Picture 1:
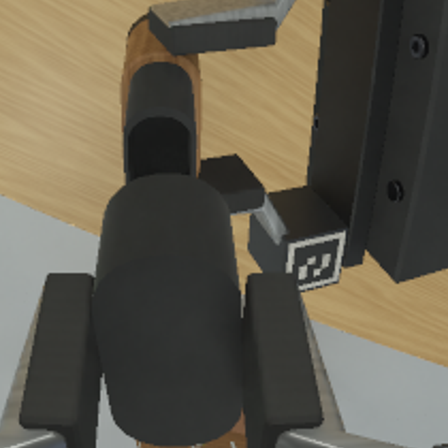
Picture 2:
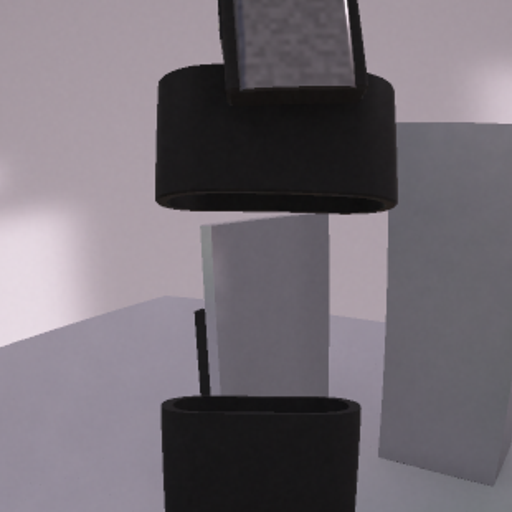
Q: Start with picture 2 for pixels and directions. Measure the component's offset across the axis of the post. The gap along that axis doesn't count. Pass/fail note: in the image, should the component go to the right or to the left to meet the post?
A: To the left

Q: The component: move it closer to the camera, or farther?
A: Farther
